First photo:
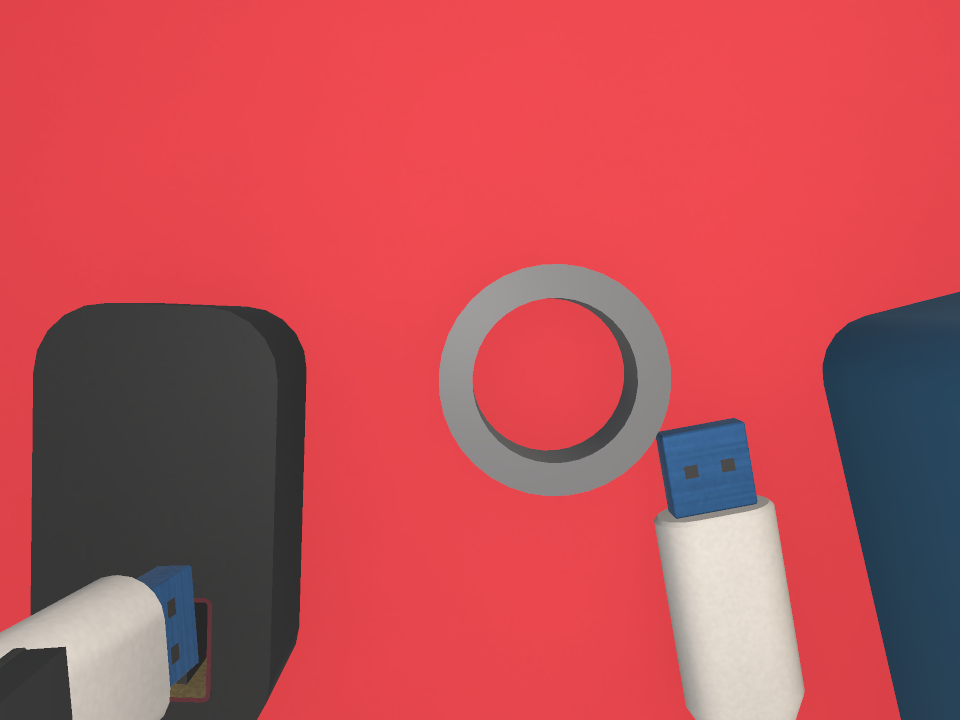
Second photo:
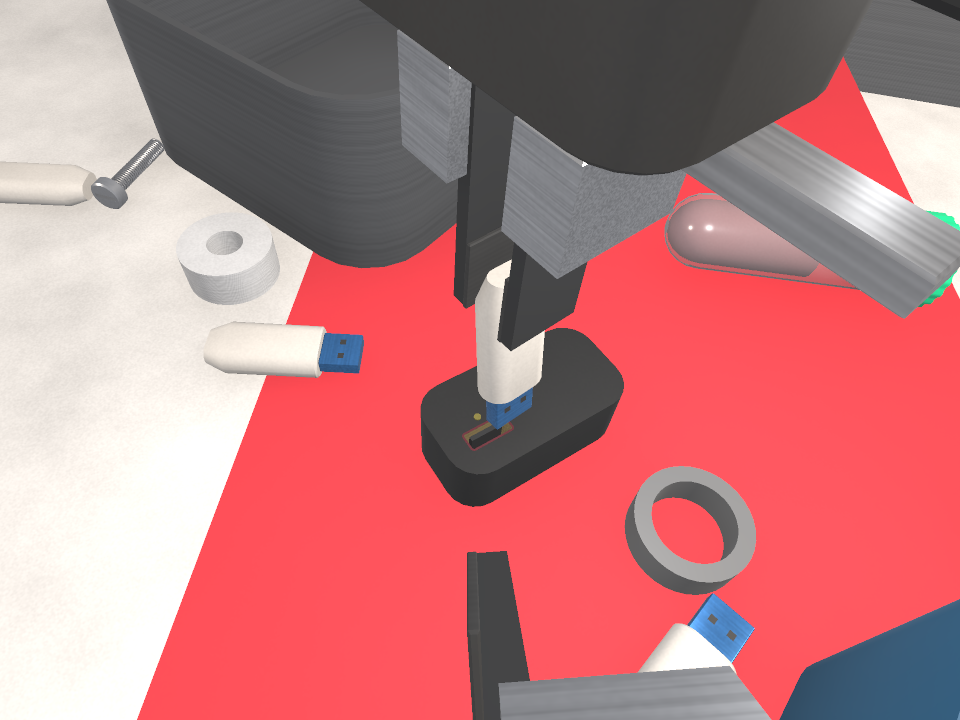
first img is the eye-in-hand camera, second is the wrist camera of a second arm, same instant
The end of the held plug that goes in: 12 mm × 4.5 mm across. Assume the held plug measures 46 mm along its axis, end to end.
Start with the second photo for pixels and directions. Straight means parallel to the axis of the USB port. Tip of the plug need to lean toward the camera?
No

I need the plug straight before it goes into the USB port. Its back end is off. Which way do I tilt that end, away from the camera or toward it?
Toward the camera.

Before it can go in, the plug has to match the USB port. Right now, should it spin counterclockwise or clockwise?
clockwise

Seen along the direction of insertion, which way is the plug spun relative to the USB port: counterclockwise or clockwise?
It's spun counterclockwise.

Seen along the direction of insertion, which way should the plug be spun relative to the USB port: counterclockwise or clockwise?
It should be spun clockwise.

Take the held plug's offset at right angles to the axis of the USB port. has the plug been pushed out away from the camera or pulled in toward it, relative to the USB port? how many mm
pushed out away from the camera, 4.0 mm

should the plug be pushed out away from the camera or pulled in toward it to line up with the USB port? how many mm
pulled in toward the camera, 4.0 mm

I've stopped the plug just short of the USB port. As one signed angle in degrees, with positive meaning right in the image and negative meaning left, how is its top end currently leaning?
-6°

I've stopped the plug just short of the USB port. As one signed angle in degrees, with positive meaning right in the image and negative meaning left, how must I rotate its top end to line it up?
6°

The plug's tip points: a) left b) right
b

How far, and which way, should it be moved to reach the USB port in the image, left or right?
4.6 mm left

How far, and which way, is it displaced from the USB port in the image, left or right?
4.6 mm right
